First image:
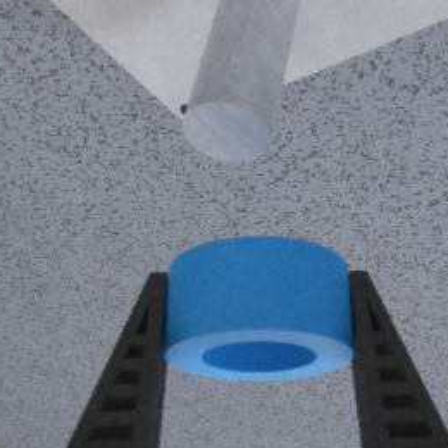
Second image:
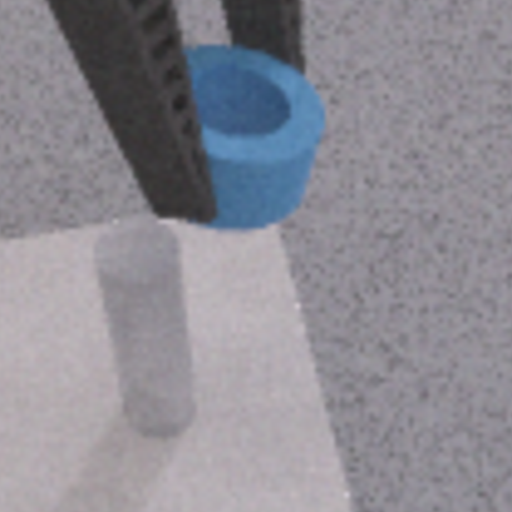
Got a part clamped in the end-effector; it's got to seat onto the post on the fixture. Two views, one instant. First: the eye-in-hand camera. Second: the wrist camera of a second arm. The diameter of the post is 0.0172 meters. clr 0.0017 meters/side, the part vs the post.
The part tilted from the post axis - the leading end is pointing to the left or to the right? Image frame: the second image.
left
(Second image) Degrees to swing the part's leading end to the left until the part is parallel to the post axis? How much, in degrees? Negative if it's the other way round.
-13
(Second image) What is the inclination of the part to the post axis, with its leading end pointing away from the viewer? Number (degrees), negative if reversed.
-3
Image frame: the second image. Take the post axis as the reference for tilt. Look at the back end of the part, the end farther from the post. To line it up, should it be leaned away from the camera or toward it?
Toward it
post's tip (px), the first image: (226, 133)
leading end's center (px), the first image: (258, 270)
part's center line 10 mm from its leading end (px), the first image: (258, 322)
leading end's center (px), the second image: (218, 169)
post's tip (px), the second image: (135, 248)
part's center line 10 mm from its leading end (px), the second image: (228, 128)
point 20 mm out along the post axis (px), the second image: (125, 178)
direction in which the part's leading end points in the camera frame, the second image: [-0.16, 0.65, 0.74]
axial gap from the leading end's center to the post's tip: 19.9 mm
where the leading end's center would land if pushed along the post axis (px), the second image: (223, 240)
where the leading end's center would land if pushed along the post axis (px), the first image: (274, 186)
